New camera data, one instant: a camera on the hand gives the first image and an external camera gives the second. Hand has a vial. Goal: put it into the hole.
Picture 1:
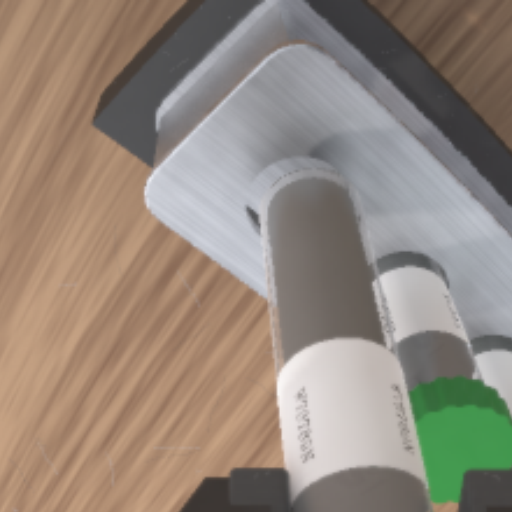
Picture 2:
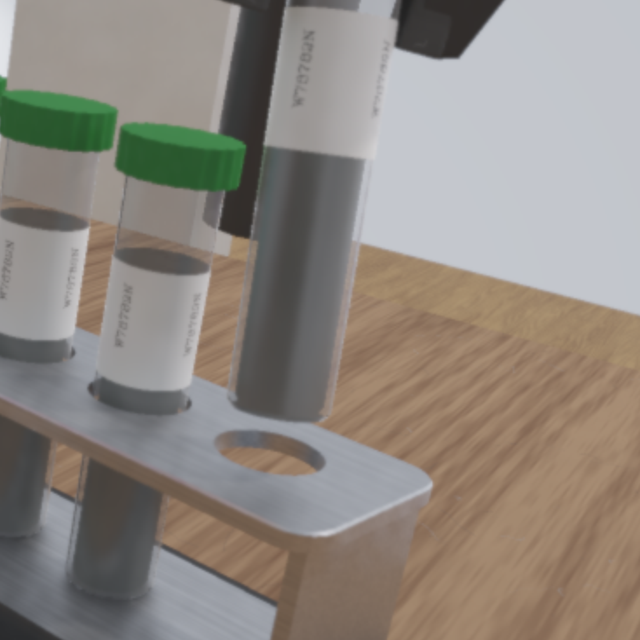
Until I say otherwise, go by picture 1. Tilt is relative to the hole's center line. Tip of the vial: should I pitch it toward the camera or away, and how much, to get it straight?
Away, 8°
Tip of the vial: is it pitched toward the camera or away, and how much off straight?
Toward, 8°
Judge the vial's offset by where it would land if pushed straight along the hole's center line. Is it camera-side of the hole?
Yes.
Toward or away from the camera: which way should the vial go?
Away from the camera
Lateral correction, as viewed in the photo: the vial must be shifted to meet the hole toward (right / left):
Left
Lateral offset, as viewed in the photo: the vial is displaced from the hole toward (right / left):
Right
